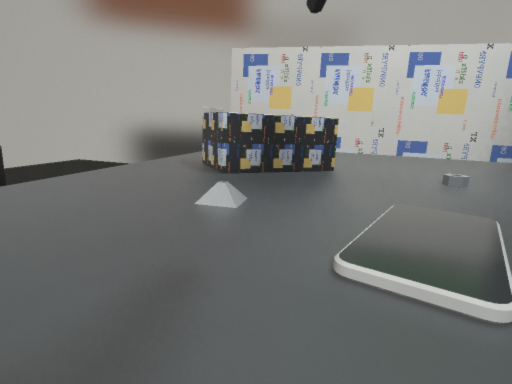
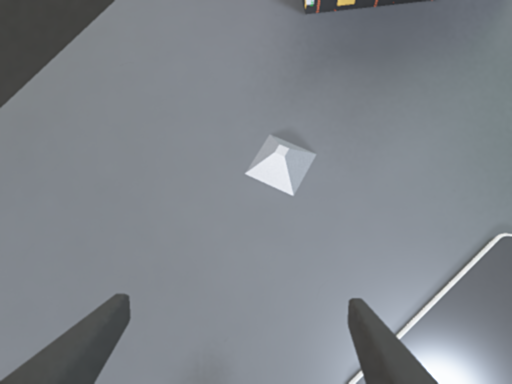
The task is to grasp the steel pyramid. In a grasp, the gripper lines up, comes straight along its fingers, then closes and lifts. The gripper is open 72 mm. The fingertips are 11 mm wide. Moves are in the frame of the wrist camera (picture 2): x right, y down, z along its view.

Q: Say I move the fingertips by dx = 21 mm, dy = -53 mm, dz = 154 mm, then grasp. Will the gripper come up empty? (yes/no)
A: yes
